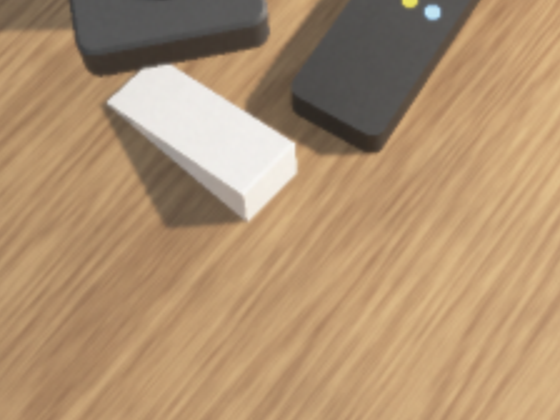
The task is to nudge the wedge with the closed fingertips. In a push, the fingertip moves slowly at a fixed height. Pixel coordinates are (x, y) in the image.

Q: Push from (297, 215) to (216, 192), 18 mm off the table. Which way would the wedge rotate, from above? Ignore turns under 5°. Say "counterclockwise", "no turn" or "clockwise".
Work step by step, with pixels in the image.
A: In the image, it goes mostly left.
The center of mass is at (218, 144). Projected to the push's height, it's at (217, 136).
The push's line passes below the center of mass.
Pushing left, below the center of mass, turns it clockwise.
Answer: clockwise
